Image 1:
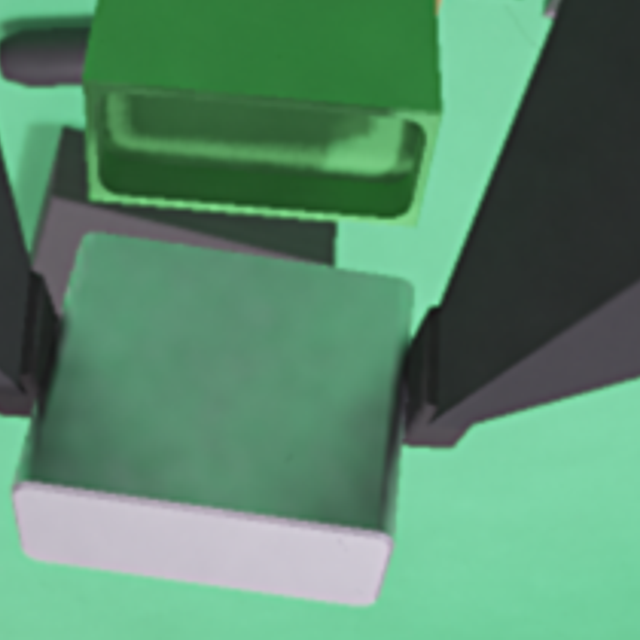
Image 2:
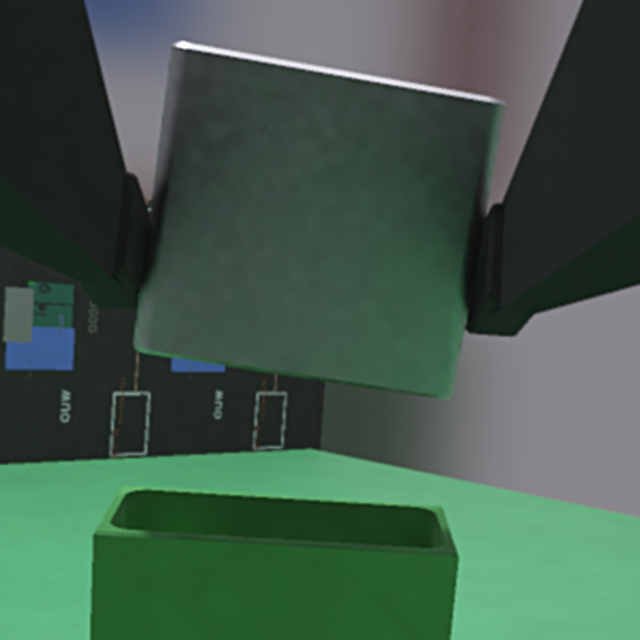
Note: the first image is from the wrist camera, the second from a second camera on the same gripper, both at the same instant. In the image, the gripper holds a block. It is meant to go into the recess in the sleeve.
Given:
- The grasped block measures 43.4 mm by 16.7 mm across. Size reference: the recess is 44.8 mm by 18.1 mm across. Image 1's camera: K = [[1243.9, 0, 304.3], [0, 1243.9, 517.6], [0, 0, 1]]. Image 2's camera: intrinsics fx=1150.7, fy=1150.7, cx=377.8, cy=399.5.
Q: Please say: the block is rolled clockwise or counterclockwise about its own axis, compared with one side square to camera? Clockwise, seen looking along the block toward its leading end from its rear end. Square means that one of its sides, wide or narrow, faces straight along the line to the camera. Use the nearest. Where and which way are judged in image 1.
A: counterclockwise
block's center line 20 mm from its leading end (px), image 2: (317, 222)
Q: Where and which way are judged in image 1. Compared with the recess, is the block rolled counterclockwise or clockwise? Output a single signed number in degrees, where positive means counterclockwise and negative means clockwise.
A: 0
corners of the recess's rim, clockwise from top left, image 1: (92, 90), (431, 121), (409, 221), (99, 194)
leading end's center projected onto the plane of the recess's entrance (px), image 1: (253, 188)
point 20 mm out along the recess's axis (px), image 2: (290, 376)
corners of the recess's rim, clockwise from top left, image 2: (128, 488), (434, 507), (448, 549), (105, 528)
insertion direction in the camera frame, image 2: [-0.08, 0.97, 0.21]
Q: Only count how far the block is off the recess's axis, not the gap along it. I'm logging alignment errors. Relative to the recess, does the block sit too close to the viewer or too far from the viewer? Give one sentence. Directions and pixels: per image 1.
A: It sits too far from the viewer.
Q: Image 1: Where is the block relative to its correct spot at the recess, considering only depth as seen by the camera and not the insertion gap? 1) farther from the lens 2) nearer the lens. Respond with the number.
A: 1
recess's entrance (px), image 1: (259, 159)
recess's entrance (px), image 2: (280, 517)
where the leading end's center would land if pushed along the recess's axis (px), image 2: (285, 505)
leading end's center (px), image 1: (246, 296)
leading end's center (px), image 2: (295, 365)
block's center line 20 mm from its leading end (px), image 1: (224, 415)
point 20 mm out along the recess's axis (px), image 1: (252, 265)
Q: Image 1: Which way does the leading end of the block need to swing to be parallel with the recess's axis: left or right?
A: left
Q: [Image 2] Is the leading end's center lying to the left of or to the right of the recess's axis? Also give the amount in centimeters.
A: 0.05 cm right
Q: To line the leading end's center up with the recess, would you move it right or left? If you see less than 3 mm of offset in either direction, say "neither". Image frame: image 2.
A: neither
